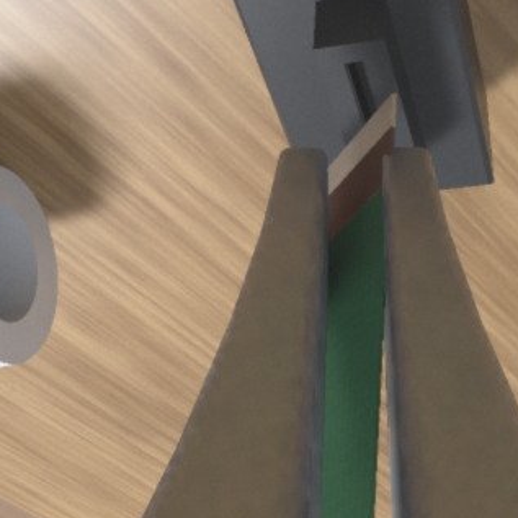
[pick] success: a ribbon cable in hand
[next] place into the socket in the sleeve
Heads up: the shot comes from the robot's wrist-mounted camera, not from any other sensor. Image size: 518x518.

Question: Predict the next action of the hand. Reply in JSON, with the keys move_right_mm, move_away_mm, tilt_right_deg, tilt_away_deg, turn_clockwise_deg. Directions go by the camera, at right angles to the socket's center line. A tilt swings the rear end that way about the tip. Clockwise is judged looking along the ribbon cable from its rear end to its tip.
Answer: {"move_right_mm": 2.1, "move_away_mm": 1.9, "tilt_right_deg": 3, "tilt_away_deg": -7, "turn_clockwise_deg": -38}
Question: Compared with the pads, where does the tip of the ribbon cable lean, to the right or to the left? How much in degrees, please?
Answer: 3.7° right
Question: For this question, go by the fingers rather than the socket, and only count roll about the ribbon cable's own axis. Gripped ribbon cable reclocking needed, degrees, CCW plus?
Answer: +25.3°
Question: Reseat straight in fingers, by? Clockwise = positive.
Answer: -25.3°
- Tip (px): (354, 140)
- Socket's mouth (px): (374, 128)
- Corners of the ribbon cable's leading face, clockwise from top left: (391, 94), (395, 96), (321, 181), (317, 180)
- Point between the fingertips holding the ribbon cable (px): (354, 211)
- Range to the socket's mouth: 12.5 cm
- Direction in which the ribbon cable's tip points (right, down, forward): [0.11, -0.79, 0.60]
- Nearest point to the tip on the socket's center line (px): (374, 153)
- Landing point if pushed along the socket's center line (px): (354, 116)
